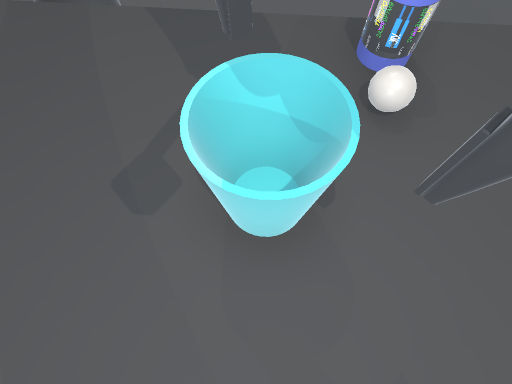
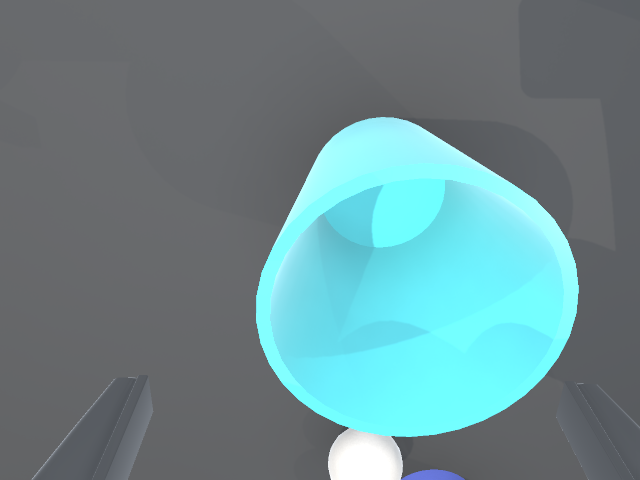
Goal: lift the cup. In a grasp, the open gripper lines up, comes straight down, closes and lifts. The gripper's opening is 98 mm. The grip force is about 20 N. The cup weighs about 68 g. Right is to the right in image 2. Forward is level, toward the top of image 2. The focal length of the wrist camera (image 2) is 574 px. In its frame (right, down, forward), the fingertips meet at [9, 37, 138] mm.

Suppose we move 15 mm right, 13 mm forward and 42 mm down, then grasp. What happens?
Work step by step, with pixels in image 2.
Open fingertips: [233, 262] and [565, 267]
Their height above the table: 64 mm
Way in: clear.
The fingers overlap it by 28 mm from their tips.
Width at the pads: 79 mm
Once gripped, the pads press on it head-on.
Weight: about 68 g
Center of mass: [393, 234], 2 mm horizontally from the middle of where it's gripped
The pads can hold that.
Answer: It's held firmly, and lifts cleanly.
